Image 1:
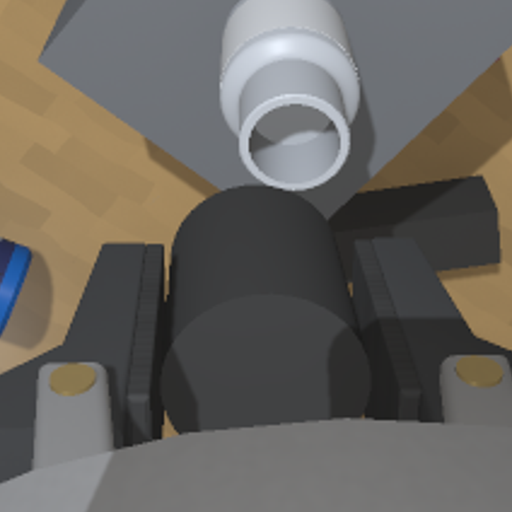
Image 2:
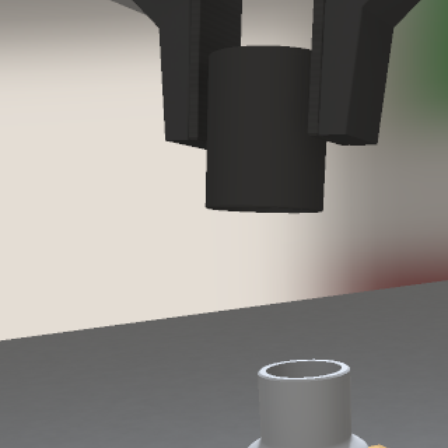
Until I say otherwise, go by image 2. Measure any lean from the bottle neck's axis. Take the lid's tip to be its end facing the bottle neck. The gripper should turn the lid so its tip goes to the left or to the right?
So the tip goes to the right.
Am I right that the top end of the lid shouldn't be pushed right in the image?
Yes
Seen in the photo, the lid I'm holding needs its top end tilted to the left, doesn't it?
Yes
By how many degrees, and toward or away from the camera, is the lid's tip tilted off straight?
6 degrees, toward the camera.
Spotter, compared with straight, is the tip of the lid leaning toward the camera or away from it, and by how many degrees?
Toward the camera, 6°
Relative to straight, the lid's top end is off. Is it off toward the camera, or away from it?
away
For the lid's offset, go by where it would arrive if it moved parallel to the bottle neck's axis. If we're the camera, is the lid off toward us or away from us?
away from us
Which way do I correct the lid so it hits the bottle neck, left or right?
right
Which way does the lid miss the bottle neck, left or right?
left
